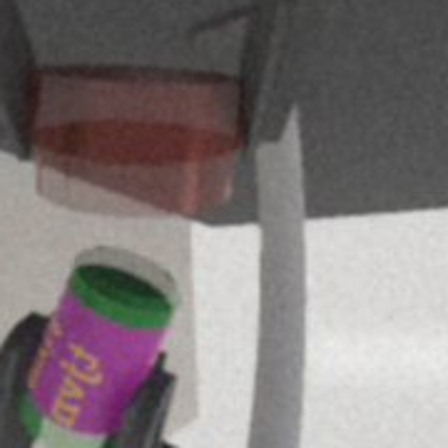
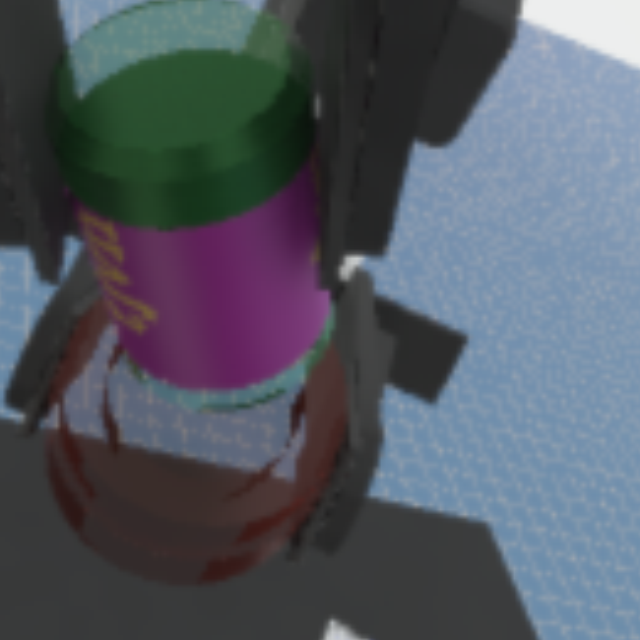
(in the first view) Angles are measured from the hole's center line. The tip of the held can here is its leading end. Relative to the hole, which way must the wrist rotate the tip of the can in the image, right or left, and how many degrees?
Left, 19 degrees

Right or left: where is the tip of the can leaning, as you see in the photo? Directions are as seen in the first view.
right

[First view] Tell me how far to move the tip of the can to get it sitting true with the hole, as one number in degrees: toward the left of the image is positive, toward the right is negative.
19°

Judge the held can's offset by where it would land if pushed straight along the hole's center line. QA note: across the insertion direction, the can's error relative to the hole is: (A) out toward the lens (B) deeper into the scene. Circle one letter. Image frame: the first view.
B
